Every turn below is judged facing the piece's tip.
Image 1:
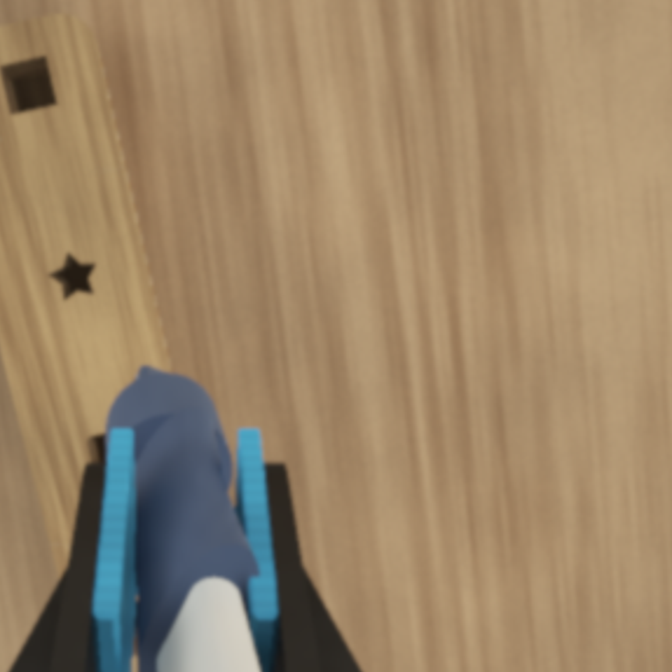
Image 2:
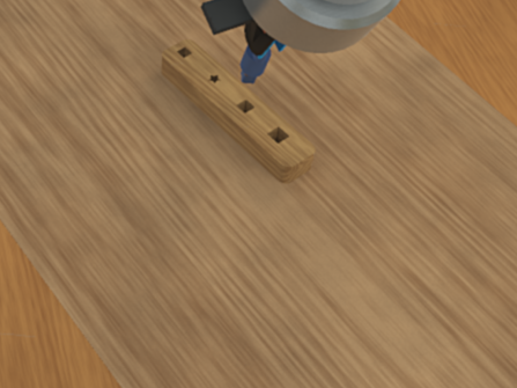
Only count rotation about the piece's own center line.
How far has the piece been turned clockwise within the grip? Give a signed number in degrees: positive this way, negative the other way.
-24
